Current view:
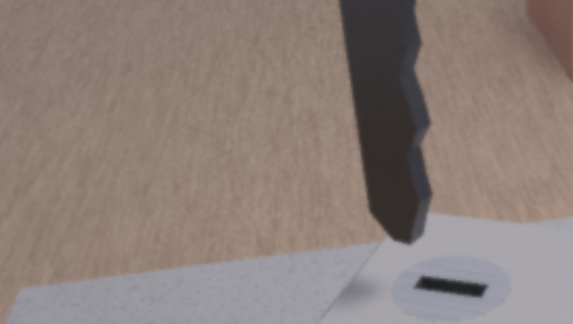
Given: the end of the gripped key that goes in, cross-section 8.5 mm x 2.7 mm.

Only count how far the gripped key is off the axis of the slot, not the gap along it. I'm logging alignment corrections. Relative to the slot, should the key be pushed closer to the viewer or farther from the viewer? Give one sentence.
It should be pushed closer to the viewer.
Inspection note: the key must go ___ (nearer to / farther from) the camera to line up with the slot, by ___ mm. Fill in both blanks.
Nearer to, 1.2 mm
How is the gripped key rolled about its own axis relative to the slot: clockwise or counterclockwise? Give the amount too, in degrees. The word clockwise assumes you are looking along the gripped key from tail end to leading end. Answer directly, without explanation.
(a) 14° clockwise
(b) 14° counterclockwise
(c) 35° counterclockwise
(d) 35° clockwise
a
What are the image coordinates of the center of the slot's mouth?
[450, 286]
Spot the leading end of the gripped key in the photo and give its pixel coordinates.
[408, 237]
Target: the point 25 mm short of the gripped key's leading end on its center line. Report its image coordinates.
[382, 15]
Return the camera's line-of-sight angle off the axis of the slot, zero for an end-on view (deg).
57°
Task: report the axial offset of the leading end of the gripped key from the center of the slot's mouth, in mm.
6.5 mm
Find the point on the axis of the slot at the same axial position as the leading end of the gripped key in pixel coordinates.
[446, 239]
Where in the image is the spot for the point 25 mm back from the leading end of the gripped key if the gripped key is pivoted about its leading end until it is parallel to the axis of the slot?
[382, 15]
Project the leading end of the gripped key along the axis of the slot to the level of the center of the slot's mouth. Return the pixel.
[413, 285]
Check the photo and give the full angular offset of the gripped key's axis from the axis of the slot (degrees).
0°
